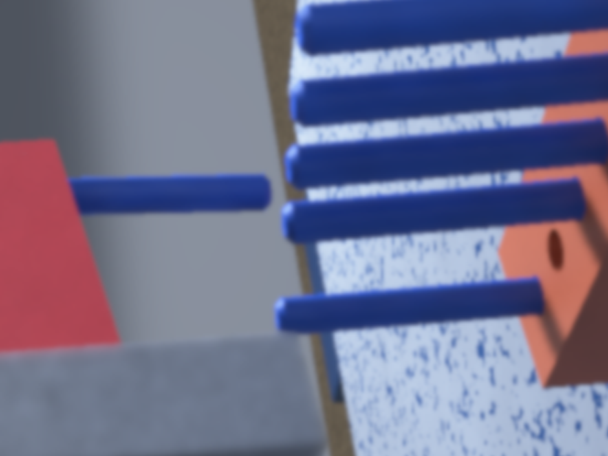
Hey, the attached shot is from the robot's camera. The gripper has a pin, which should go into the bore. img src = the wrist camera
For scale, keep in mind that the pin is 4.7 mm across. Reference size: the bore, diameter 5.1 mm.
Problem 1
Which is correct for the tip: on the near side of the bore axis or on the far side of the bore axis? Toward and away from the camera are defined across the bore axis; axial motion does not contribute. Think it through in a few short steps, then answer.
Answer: Tip at (270, 192), bore at (555, 250)
Gap along the axis ≈ 30.9 mm
Pushed straight in, it lands at (521, 170)
Its miss has a component of 26.1 px to the far side
Scale that way ≈ 2.98 px/mm
Offset = 26.1 / 2.98 = 8.8 mm
Answer: far side
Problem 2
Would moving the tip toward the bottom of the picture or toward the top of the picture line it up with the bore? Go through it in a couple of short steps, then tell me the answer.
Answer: Tip at (270, 192), bore at (555, 250)
Gap along the axis ≈ 30.9 mm
Pushed straight in, it lands at (521, 170)
Its miss has a component of 82.3 px toward the top of the picture
Scale that way ≈ 8.41 px/mm
Offset = 82.3 / 8.41 = 9.8 mm
Answer: down
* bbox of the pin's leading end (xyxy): [269, 179, 271, 204]
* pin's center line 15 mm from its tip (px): (149, 195)
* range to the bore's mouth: 13.7 cm
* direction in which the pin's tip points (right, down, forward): [1.00, -0.02, -0.05]
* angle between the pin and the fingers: 96 deg
